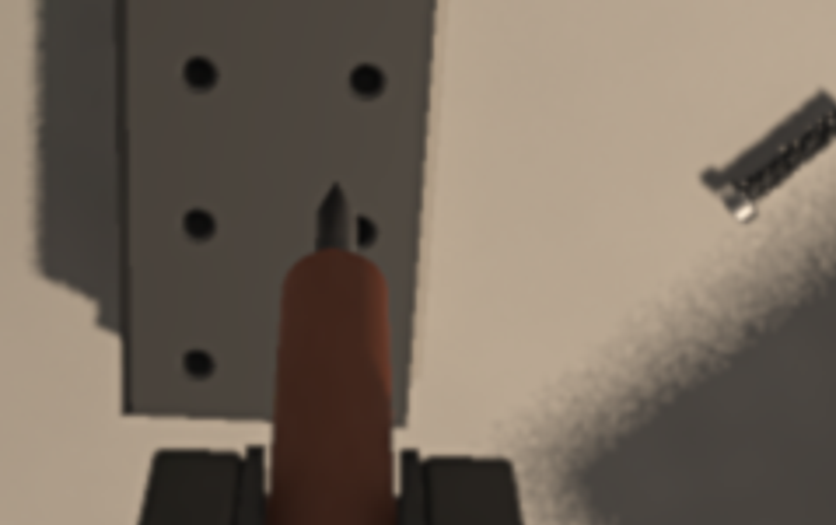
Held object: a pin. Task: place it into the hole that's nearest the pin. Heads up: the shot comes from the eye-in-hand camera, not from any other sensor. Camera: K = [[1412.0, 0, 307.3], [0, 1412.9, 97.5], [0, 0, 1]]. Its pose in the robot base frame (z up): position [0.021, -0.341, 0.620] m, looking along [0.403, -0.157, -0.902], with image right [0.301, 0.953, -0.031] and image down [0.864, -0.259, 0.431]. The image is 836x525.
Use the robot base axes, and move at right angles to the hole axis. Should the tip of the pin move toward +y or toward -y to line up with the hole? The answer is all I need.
+y
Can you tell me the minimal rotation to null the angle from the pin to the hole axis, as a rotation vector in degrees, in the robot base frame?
[-2, -7, 0]
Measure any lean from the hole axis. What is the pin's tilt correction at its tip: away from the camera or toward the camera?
The tip needs 7° away from the camera.
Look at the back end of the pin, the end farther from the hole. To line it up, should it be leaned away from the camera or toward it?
Toward it
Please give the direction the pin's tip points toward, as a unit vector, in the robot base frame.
[-0.04, 0.01, -1.00]
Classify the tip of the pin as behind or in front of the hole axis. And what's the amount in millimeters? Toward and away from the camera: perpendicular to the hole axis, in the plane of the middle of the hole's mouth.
0.6 mm in front
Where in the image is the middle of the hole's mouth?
(365, 81)
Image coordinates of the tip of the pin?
(336, 183)
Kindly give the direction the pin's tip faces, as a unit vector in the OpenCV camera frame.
[0.03, -0.47, 0.88]
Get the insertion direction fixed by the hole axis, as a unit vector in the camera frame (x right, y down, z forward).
[0.03, -0.36, 0.93]
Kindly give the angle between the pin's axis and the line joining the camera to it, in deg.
32
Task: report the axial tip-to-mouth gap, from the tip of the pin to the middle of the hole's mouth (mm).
31.9
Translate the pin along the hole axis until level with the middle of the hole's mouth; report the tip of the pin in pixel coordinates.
(338, 76)
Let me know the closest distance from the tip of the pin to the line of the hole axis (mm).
3.4
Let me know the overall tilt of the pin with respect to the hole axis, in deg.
7
